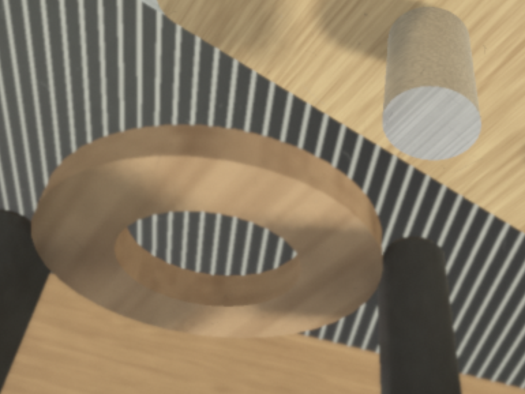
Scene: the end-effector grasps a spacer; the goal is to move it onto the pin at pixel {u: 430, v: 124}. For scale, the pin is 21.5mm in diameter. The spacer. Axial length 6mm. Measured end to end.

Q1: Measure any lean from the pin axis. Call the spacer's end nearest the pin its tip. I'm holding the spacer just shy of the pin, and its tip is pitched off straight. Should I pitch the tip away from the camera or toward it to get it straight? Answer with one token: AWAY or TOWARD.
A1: AWAY

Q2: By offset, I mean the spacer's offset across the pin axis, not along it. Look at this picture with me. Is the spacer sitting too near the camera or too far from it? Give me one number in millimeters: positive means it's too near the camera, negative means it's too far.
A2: -4.4 mm

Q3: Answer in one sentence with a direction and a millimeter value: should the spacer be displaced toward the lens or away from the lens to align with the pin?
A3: It should be displaced 4.4 mm toward the lens.

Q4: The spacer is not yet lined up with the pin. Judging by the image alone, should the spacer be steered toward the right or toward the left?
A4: Toward the right

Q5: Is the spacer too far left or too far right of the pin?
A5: left

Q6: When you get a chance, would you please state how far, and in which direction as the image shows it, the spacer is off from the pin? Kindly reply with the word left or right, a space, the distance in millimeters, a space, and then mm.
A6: left 39.1 mm

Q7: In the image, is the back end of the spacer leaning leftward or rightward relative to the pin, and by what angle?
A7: Rightward, 6°

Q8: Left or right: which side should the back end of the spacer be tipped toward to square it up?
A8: Left
